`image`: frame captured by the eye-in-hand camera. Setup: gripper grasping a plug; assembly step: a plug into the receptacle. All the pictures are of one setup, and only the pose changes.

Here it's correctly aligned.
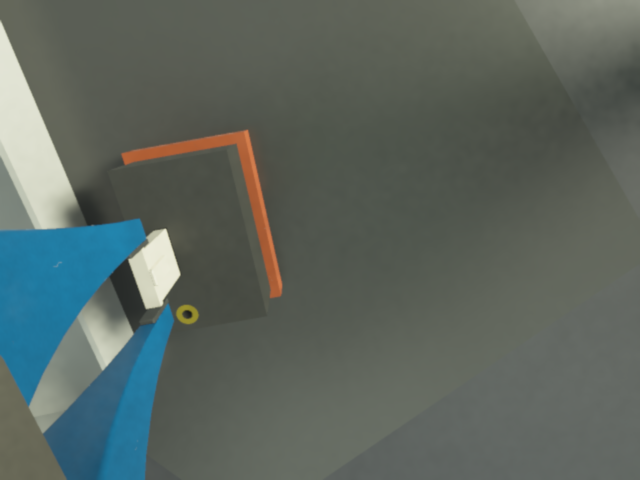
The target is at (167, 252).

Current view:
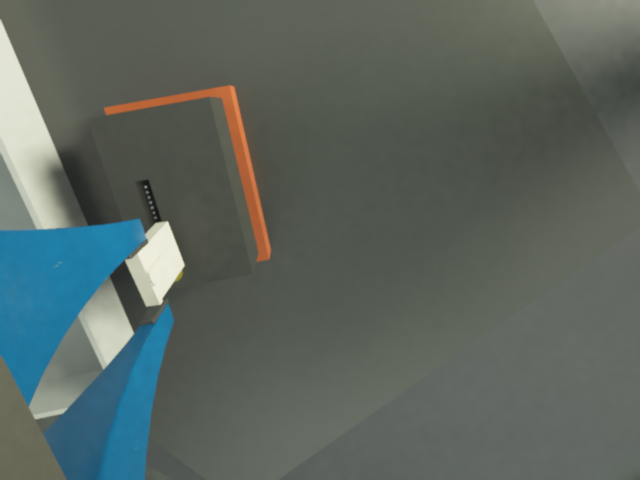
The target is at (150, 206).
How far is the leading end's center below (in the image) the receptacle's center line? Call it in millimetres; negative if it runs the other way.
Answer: 14.2
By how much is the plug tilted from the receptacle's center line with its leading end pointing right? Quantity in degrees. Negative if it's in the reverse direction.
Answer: 6
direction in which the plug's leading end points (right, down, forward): [0.05, -0.47, 0.88]

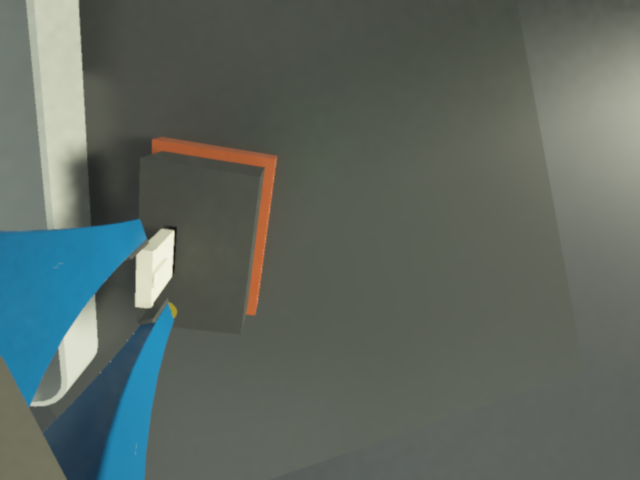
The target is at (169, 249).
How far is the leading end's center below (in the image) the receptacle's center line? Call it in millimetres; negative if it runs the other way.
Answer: 0.2
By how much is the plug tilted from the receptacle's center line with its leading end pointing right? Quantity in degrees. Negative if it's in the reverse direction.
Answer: 0
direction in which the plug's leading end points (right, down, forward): [-0.07, -0.33, 0.94]

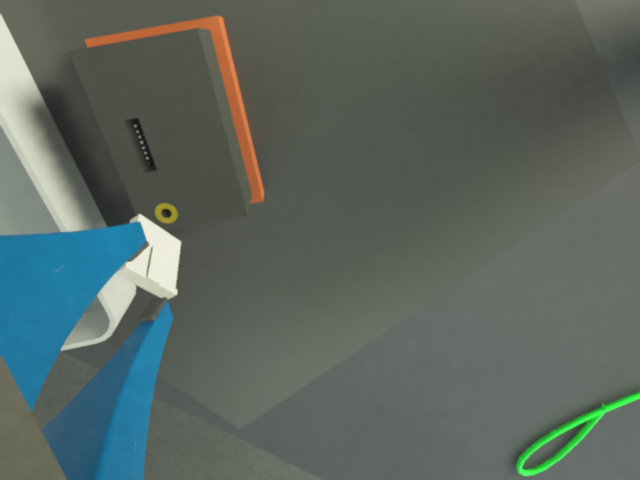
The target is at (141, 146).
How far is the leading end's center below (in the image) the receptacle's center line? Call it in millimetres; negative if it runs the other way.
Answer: 27.8
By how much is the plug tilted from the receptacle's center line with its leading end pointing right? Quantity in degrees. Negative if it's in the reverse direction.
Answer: -4
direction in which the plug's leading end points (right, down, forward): [-0.14, -0.74, 0.65]

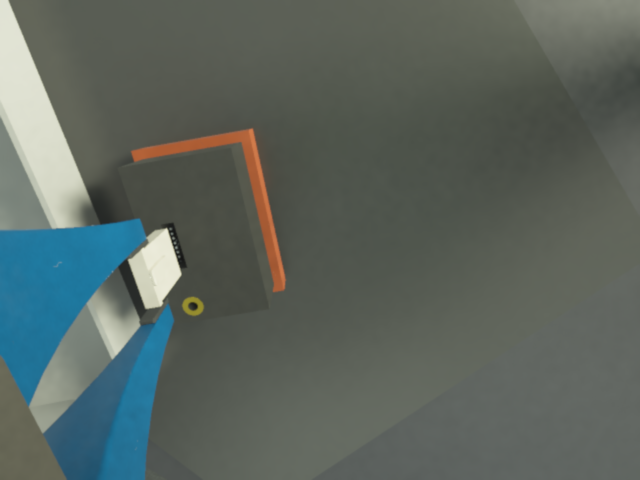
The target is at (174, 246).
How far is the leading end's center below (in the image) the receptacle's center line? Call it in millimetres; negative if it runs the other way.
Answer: 0.0
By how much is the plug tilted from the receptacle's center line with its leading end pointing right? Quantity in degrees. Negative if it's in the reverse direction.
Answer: 0
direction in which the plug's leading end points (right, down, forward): [-0.03, -0.33, 0.94]

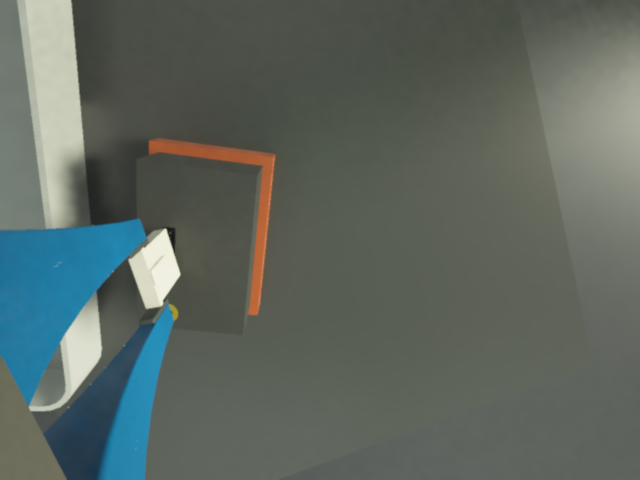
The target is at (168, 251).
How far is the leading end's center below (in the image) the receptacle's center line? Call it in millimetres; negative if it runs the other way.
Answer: 0.0
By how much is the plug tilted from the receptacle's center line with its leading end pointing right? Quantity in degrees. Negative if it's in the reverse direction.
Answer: 0
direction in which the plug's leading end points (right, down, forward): [-0.06, -0.33, 0.94]

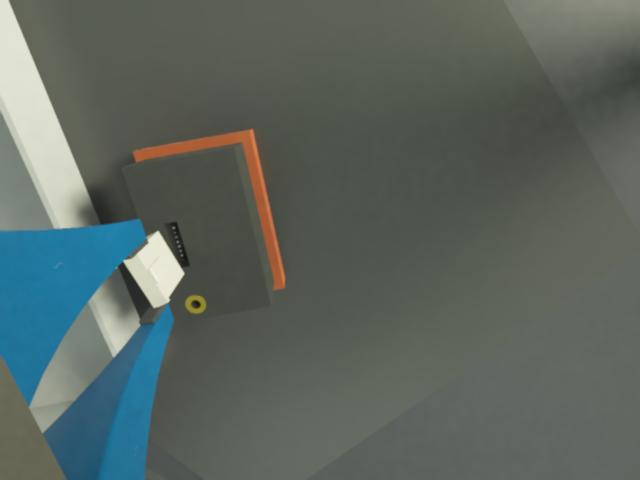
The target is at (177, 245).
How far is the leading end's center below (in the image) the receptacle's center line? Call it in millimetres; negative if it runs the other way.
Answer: 0.7
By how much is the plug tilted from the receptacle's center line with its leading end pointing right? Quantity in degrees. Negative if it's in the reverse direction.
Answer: -2
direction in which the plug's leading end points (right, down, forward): [-0.08, -0.29, 0.95]
